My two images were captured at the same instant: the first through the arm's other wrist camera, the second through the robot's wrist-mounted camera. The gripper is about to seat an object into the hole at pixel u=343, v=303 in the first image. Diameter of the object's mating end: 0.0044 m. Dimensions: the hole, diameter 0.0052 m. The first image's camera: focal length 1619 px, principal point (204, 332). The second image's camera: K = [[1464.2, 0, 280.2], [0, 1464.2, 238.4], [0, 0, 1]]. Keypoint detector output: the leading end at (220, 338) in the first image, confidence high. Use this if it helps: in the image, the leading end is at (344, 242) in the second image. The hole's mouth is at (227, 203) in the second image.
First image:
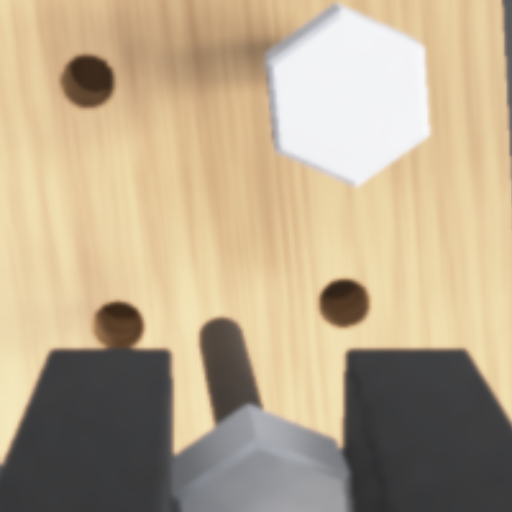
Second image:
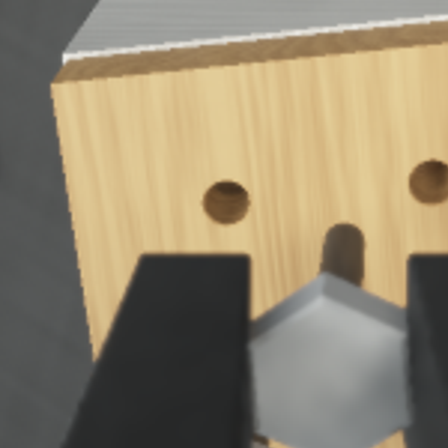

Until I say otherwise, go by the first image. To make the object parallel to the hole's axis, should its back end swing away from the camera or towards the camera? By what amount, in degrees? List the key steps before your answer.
Leading end at (220, 338)
30 mm back along its center line: (251, 470)
If it were straight, that would be at (224, 450)
The difference has a component of 24.3 px away from the camera
At about 12.21 px/mm, that's 24.3 / 12.21 = 2.0 mm
Its back end leans asin(2.0 / 30) = 4° that way, so its leading end points towards the camera
=> Towards, 4°

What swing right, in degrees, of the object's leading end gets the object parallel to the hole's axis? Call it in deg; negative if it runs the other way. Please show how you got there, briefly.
Leading end at (220, 338)
30 mm back along its center line: (251, 470)
If it were straight, that would be at (224, 450)
The difference has a component of 22.5 px right
At about 13.0 px/mm, that's 22.5 / 13.0 = 1.7 mm
Its back end leans asin(1.7 / 30) = 3° that way, so its leading end points left
=> 3

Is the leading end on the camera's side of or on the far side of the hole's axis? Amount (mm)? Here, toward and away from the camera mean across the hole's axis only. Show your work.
The first image: leading end at (220, 338), hole at (343, 303)
The second image: leading end at (344, 242), hole at (227, 203)
Let g be the gap along the axis, d the offset away from the first image's camera, and s the offset to the right in the first image
s ≈ -12.5 mm
In the first image it looks -0.3 mm out along the axis: 0.28 g + 0.95 d + 0.13 s = -0.3
In the second image it looks 2.7 mm out along the axis: 0.3 g - 0.91 d + 0.28 s = 2.7
Solving: g = 13.1 mm, d = -2.5 mm
=> Camera's side, 2.5 mm

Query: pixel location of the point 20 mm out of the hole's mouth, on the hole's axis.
(362, 362)

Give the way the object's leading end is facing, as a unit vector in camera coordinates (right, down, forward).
[-0.07, -0.33, 0.94]

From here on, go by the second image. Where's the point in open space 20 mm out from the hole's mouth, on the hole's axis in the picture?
(220, 263)

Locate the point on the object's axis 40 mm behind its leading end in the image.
(330, 382)

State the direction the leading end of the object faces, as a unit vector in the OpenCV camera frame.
[0.07, -0.27, 0.96]

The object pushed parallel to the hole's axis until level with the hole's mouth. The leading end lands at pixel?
(339, 205)

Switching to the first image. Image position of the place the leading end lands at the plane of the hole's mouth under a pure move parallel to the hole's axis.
(219, 301)

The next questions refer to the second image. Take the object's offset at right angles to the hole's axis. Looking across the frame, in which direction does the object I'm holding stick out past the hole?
To the right.

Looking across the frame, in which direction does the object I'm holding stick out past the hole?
To the right.
